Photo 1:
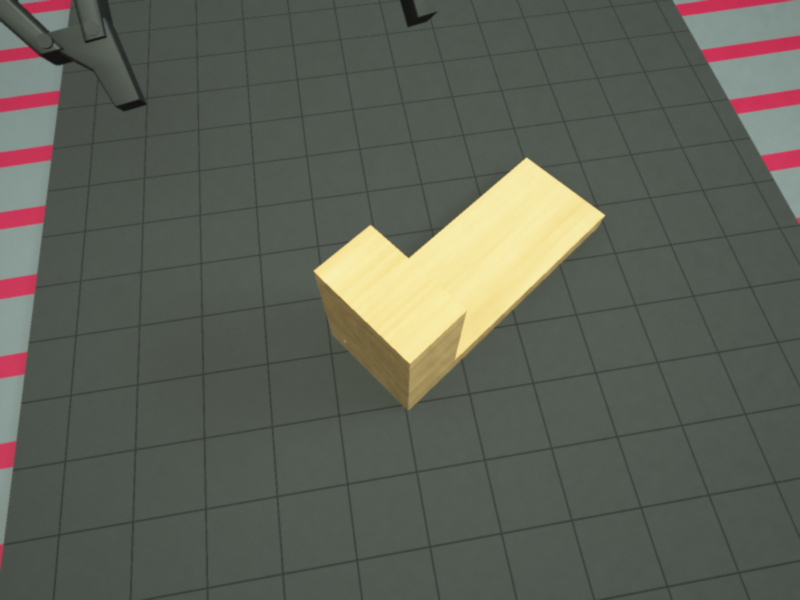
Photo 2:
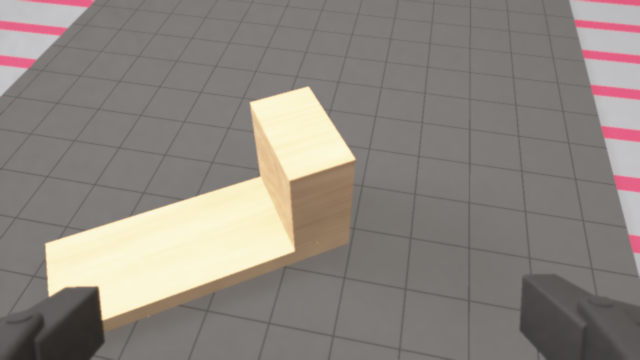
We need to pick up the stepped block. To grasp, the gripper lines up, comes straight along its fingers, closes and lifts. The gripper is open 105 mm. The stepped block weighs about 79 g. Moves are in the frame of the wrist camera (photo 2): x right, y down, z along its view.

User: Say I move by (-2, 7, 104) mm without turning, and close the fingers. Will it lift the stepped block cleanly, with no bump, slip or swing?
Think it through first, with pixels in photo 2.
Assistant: Open fingertips: (199, 266) and (423, 260)
Their height above the table: 2 mm
Way in: a finger hits the stepped block at (169, 295).
Answer: No.
